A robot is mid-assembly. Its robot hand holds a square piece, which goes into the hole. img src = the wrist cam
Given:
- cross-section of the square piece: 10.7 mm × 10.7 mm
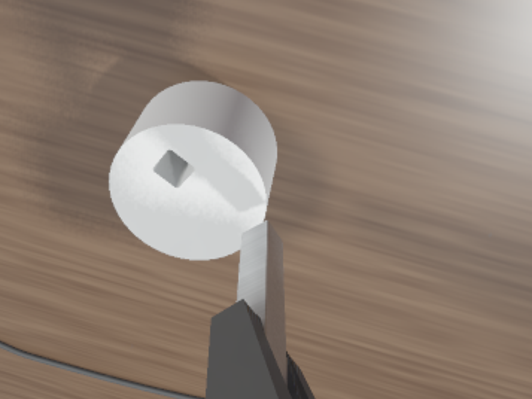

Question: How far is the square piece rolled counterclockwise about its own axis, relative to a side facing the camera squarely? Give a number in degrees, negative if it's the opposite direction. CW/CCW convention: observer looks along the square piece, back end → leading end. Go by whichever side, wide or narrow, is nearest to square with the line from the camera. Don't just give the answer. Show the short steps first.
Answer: Across its leading end, its midline runs from x=250, y=243 to x=274, y=231
Square to the camera, that would run from x=248, y=237 to x=276, y=237
So it's rolled about 32° counterclockwise
Answer: 32
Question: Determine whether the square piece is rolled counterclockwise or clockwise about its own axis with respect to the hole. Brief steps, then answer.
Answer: Across its leading end, its midline runs from x=250, y=243 to x=274, y=231
Matched to the hole, that would run from x=253, y=245 to x=271, y=228
So it's rolled about 17° clockwise
Answer: clockwise
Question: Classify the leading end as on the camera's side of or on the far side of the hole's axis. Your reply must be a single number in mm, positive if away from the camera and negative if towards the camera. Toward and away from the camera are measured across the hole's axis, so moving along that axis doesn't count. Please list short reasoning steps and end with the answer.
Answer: Leading end at x=262, y=237, hole at x=173, y=169
Gap along the axis ≈ 16.8 mm
Pushed straight in, it lands at x=268, y=209
Its miss has a component of 8.5 px away from the camera
Scale that way ≈ 2.27 px/mm
Offset = 8.5 / 2.27 = 3.7 mm
Answer: 3.7
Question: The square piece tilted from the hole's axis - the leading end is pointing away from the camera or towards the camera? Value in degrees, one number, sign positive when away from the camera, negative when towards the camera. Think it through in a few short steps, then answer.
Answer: If it were straight, the square piece would be seen about 39° from end-on
It's seen about 31° from end-on
Its back end leans 39 - 31 = 8° towards the camera, so its leading end points away from the camera
Answer: 8
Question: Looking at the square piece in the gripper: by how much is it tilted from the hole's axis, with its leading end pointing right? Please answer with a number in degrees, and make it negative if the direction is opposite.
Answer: -4
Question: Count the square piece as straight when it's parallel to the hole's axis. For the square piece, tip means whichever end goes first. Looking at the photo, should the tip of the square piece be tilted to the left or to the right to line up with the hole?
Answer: To the right.
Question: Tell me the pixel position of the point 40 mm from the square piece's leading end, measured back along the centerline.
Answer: x=260, y=309
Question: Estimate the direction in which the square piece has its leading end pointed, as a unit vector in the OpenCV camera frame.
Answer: [0.11, -0.59, 0.80]
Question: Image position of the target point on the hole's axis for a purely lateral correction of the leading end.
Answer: x=161, y=195
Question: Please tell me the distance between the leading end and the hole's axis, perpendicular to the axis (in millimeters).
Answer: 37.8 mm
